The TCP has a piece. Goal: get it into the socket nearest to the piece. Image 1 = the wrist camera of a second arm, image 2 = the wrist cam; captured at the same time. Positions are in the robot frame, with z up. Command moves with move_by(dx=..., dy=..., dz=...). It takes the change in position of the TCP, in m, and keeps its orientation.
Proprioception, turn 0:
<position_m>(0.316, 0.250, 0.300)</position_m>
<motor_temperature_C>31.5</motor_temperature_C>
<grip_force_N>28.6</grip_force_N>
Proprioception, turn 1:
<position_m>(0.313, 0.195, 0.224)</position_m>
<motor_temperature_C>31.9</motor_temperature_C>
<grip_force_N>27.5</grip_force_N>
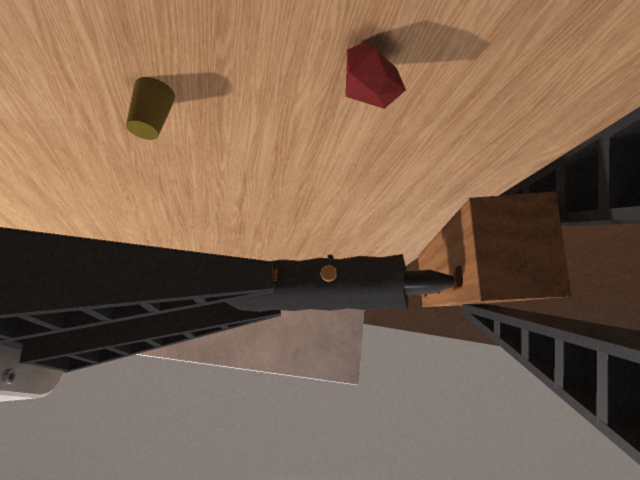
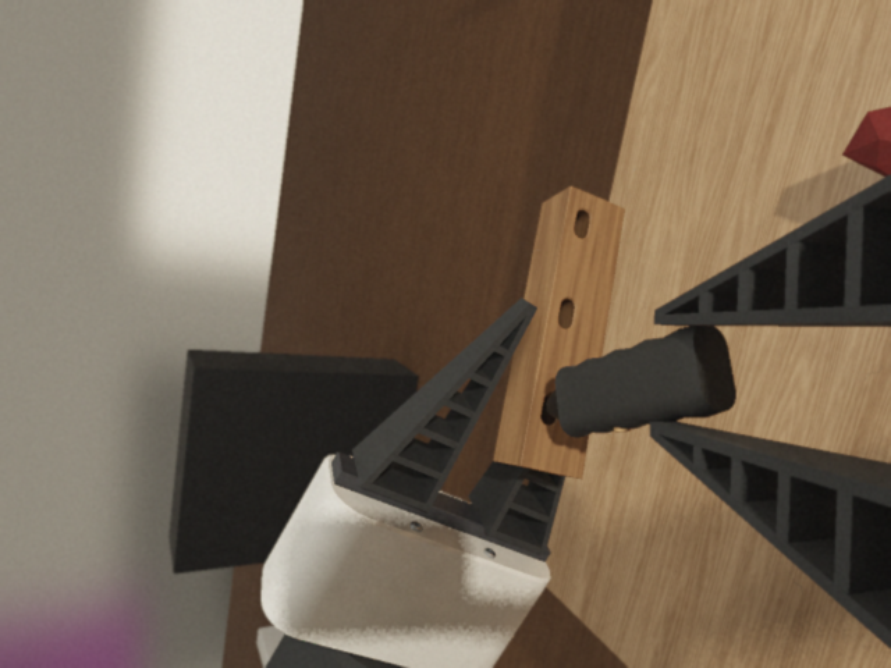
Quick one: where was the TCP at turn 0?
(0.316, 0.250, 0.300)
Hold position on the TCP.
move_by(dx=0.000, dy=0.000, dz=0.000)
